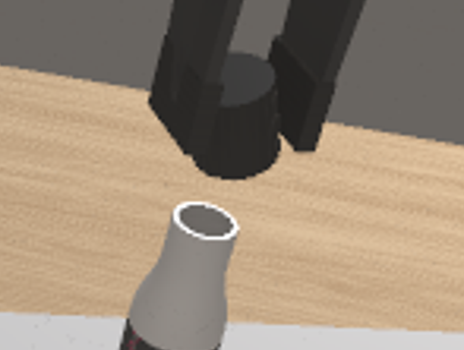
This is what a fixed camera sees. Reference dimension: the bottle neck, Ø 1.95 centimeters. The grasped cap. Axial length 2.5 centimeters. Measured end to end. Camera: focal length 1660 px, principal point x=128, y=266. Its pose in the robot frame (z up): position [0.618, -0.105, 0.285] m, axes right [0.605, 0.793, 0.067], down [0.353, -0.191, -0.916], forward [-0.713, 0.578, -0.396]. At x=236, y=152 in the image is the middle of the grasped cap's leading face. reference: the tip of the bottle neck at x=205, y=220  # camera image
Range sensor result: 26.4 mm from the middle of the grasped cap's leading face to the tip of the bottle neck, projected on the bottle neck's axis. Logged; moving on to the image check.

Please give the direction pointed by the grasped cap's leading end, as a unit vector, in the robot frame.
[-0.15, 0.33, -0.93]
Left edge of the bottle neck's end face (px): x=172, y=211
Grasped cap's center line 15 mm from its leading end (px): x=232, y=107

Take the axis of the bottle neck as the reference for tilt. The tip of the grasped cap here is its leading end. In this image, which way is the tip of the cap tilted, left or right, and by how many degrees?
Right, 17 degrees

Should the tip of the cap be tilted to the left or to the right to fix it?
The tip should be tilted to the left.
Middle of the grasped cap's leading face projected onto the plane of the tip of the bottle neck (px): x=212, y=231

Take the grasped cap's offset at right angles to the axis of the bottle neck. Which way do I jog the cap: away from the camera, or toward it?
away

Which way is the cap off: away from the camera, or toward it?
toward
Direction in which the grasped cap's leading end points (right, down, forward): [0.11, 0.74, 0.67]

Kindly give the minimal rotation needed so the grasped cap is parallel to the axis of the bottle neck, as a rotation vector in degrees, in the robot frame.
[-19, 5, 5]

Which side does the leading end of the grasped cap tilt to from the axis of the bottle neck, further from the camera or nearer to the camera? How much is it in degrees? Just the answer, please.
Further, 11°

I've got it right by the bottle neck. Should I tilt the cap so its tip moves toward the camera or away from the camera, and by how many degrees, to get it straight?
Tip toward the camera, 11°
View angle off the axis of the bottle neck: 59°
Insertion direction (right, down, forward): [-0.21, 0.81, 0.55]
